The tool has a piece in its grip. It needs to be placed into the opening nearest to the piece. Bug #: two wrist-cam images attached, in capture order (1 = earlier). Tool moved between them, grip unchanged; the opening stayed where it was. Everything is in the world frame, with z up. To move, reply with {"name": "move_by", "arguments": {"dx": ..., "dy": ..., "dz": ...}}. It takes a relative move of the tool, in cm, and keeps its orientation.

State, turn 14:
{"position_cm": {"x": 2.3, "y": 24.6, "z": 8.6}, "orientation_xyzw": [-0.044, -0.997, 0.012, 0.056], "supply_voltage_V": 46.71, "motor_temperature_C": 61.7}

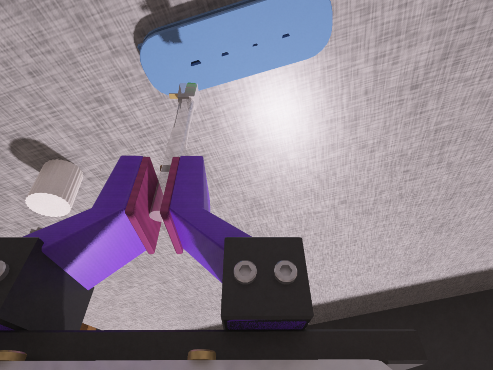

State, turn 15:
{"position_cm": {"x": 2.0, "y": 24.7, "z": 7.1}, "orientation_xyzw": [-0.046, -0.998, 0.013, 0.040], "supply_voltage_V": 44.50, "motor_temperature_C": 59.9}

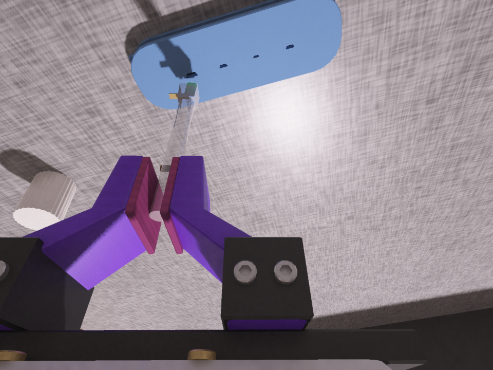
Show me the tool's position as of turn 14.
{"x": 2.3, "y": 24.6, "z": 8.6}
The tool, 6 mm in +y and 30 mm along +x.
{"name": "move_by", "arguments": {"dx": 3.0, "dy": 0.6, "dz": 0.0}}
